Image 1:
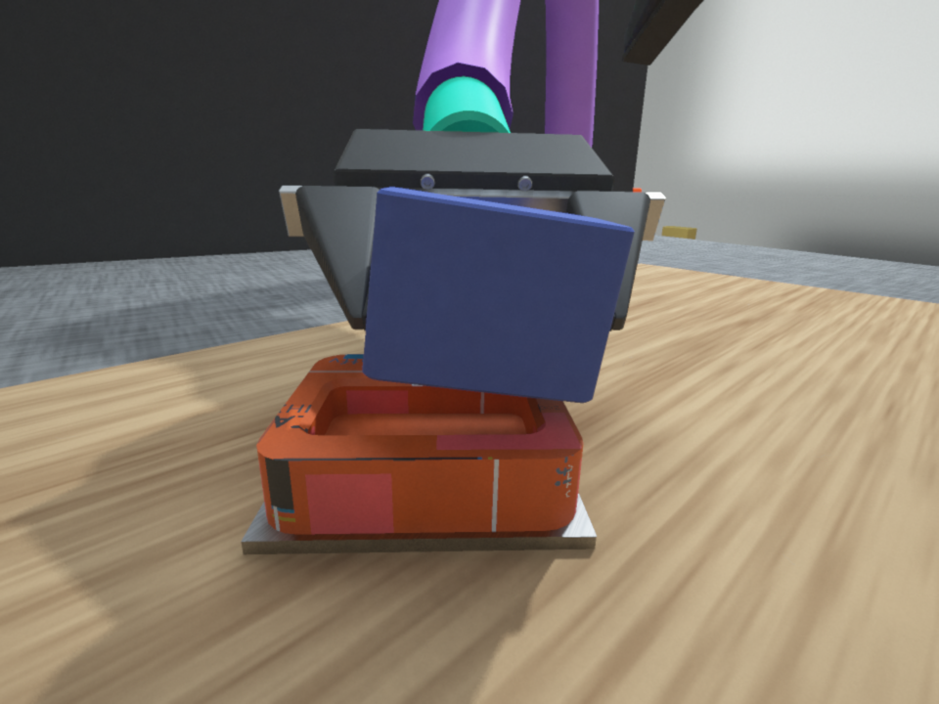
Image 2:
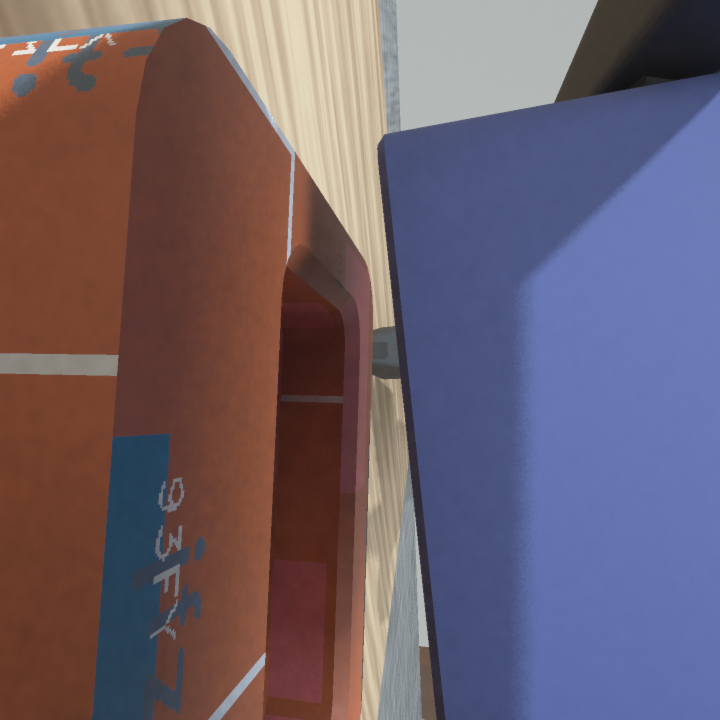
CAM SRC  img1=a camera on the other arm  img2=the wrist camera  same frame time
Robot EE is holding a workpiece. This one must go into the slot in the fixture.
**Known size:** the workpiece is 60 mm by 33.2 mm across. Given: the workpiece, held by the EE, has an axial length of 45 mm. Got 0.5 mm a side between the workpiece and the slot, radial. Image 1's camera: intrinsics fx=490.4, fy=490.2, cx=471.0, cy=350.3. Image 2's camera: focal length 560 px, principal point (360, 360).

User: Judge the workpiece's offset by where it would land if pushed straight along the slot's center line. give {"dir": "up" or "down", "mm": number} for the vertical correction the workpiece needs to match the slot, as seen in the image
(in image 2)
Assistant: {"dir": "down", "mm": 14.3}
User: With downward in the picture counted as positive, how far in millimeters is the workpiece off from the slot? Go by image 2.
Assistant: -14.3 mm
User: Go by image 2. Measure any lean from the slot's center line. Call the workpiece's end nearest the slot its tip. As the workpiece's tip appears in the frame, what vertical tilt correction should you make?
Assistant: Tip tilted up
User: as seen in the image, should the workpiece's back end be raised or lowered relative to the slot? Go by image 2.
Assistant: it should be lowered.
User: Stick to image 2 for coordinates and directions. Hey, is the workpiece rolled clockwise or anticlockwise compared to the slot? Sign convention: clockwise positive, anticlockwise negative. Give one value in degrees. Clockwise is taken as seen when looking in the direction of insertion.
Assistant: -1
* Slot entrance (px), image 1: (426, 402)
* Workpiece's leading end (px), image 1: (476, 369)
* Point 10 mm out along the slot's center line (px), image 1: (425, 370)
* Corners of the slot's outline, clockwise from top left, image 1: (332, 380), (522, 380), (541, 430), (302, 431)
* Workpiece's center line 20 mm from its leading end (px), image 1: (487, 300)
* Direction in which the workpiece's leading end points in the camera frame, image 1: [-0.15, 0.94, 0.32]
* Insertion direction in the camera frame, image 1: [-0.02, 0.95, 0.32]
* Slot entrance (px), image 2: (323, 545)
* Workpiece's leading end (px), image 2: (419, 427)
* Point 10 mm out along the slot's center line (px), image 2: (407, 551)
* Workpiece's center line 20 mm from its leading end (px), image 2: (595, 410)
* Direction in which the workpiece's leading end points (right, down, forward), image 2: [-0.98, 0.11, 0.17]
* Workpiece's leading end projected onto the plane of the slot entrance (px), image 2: (330, 423)
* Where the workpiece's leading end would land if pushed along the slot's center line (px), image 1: (475, 404)
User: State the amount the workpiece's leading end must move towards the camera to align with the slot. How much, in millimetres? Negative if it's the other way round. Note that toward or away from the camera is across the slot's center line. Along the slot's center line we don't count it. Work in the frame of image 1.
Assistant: -1.0
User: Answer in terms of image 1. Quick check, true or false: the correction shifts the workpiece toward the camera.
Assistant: False
